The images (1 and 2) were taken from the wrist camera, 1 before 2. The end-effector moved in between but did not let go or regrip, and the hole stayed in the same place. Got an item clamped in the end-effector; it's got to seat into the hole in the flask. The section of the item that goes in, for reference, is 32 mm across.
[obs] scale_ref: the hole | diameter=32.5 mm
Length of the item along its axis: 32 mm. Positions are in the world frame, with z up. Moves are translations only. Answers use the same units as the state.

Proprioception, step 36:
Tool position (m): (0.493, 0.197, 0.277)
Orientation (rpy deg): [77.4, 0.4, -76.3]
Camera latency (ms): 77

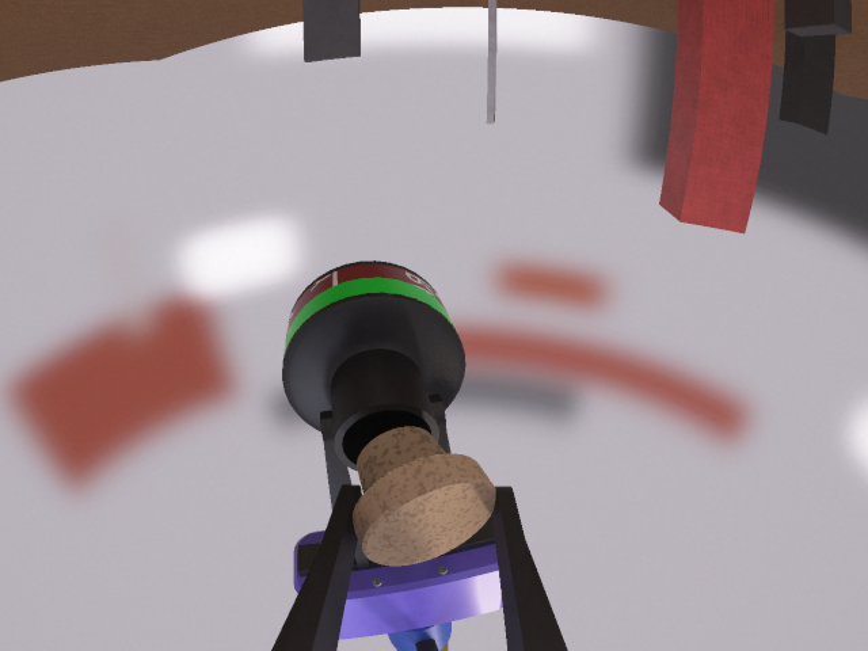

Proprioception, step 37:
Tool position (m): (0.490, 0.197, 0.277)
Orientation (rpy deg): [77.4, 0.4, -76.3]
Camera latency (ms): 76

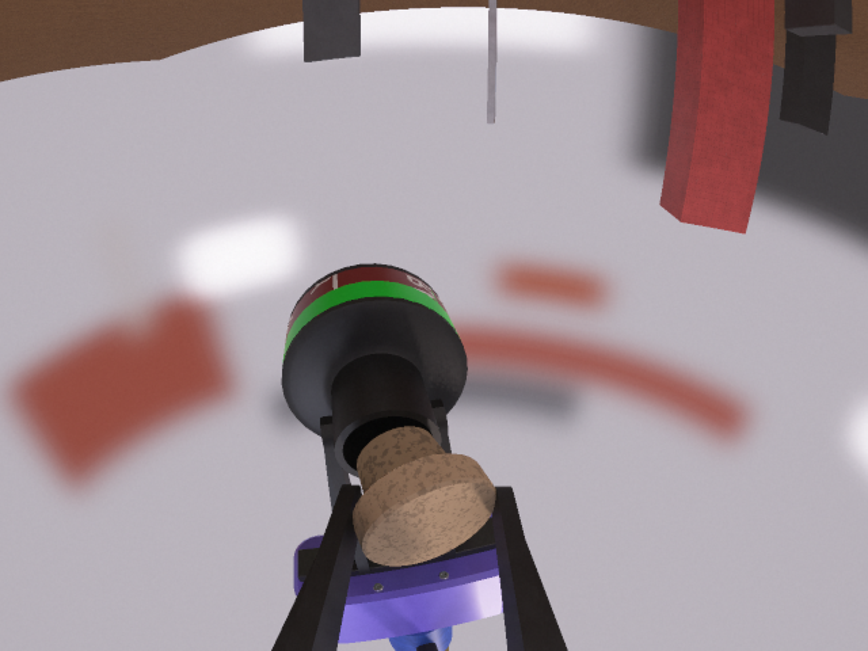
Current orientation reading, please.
[77.4, 0.4, -76.3]
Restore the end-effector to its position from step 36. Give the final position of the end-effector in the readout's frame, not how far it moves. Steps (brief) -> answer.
Now at (0.490, 0.197, 0.277)
Move by (0.003, 0.000, 0.000)
x: 0.490 + 0.003 = 0.493
y: 0.197 + 0.000 = 0.197
z: 0.277 + 0.000 = 0.277
Answer: (0.493, 0.197, 0.277)
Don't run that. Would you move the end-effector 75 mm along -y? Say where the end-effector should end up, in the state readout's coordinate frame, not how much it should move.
(0.490, 0.122, 0.277)
